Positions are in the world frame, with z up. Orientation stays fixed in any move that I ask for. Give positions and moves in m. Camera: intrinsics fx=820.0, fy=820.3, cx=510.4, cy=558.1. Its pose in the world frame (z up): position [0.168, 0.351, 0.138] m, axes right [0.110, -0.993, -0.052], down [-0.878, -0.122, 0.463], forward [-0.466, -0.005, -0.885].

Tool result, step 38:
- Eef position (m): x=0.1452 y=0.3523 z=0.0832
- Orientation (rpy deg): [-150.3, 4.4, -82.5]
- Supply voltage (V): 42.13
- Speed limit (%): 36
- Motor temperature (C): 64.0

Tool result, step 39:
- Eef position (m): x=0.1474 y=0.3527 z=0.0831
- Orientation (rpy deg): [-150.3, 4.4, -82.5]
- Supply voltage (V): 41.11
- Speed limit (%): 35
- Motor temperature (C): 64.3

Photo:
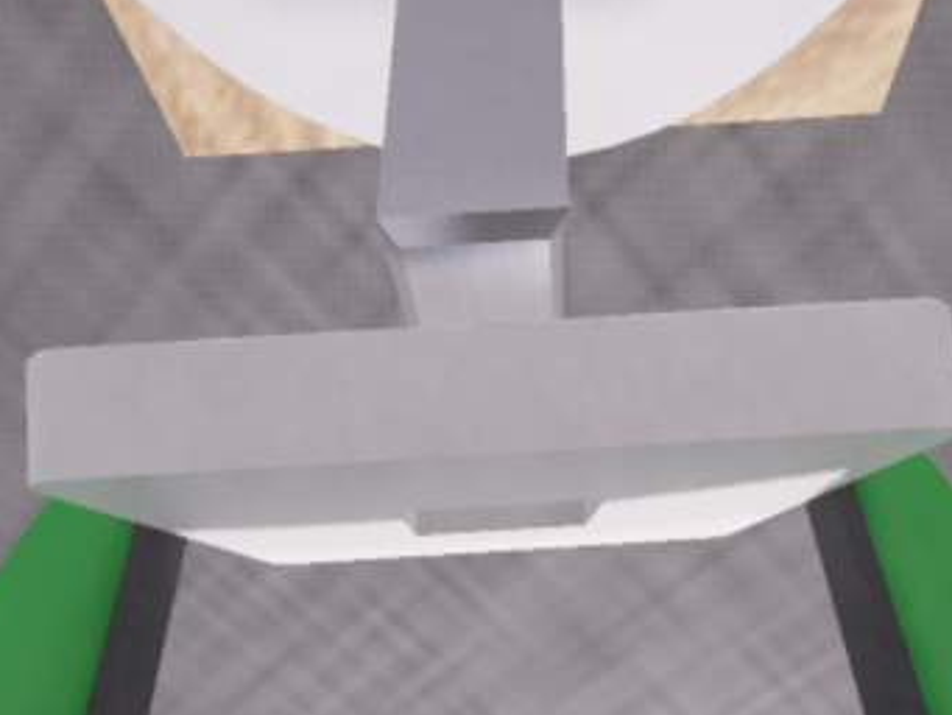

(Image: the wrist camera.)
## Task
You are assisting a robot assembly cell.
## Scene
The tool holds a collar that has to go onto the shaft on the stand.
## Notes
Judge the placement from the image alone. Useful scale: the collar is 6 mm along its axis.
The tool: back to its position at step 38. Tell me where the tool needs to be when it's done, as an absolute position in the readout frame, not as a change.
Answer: x=0.1452 y=0.3523 z=0.0832

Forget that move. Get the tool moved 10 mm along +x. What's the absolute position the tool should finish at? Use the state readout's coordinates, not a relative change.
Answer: x=0.1574 y=0.3527 z=0.0831

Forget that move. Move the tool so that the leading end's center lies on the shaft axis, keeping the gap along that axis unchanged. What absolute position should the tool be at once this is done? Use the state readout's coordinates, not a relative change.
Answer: x=0.1502 y=0.3539 z=0.0855
